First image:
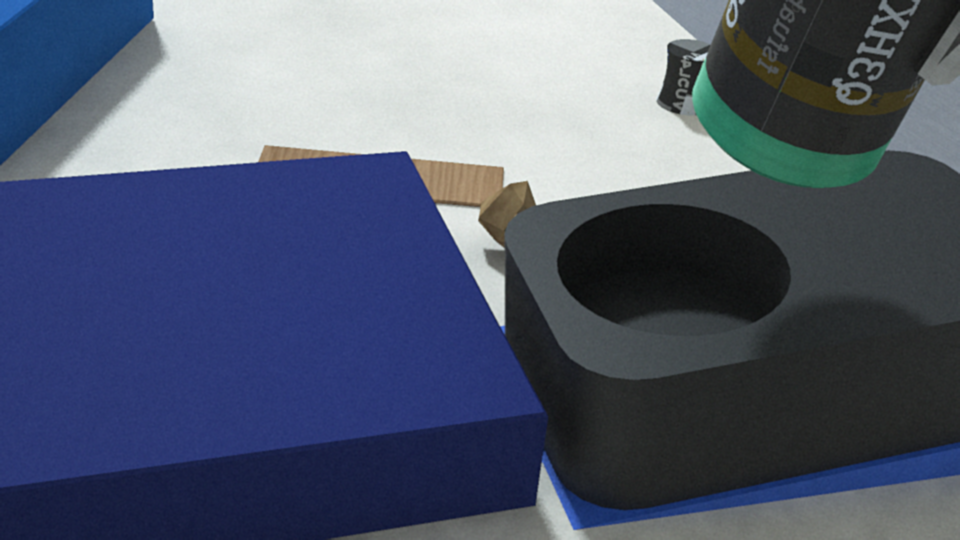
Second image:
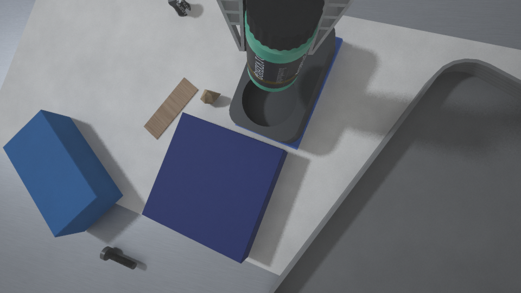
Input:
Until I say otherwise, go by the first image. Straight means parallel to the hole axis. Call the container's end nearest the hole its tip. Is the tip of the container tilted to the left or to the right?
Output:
The tip is tilted to the left.

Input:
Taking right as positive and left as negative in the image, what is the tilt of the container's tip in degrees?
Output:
-14°

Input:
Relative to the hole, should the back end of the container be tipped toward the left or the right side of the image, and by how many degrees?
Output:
Toward the left side, 14 degrees

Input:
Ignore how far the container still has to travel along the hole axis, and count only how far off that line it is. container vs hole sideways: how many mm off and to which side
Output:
16.0 mm, right

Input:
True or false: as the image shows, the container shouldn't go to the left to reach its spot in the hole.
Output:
False

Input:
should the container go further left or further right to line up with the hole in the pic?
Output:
further left

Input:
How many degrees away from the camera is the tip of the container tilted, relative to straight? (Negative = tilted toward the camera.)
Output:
7°

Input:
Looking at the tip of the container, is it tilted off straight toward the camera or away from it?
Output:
Away

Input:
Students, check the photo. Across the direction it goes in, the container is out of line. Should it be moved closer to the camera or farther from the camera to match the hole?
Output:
Closer
